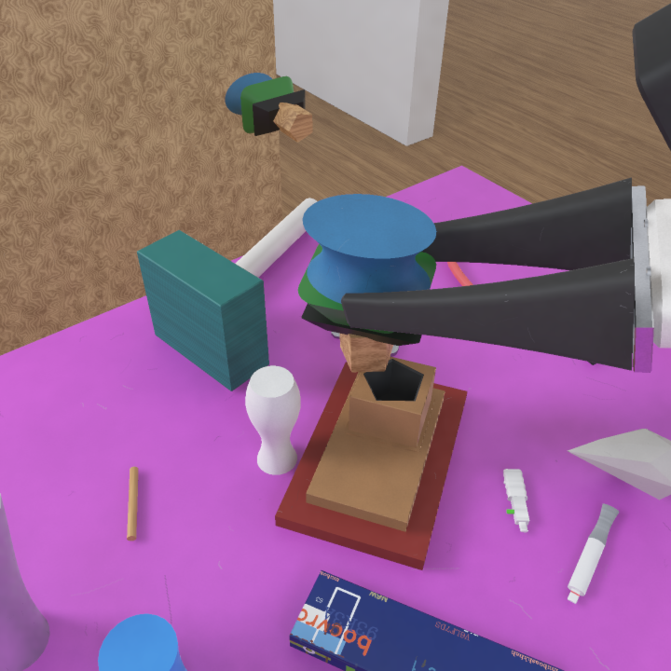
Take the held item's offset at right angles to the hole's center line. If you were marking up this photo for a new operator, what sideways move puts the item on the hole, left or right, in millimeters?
Right, 15 mm

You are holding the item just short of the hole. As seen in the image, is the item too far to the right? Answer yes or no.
No

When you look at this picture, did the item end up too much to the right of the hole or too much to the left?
left

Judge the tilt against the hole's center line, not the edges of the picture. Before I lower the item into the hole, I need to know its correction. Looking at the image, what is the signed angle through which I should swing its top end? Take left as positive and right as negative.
-2°

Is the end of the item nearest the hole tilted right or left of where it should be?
right

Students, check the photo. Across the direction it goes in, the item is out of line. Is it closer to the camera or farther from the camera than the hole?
Farther

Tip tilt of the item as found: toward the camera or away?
As found, the tip is tilted 8° away from the camera.

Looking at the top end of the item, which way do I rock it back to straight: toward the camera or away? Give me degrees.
Away from the camera, 8°

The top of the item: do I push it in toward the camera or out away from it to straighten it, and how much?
Out away from the camera, 8 degrees
